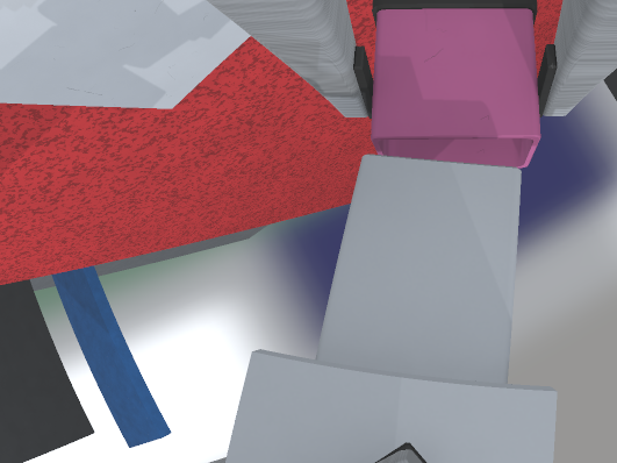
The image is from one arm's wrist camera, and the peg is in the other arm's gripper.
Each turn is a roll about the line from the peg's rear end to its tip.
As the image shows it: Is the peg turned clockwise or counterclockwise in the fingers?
Counterclockwise
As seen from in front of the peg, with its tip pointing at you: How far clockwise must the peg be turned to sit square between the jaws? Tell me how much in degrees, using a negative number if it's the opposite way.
-2
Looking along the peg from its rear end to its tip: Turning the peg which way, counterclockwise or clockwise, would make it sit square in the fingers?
Clockwise
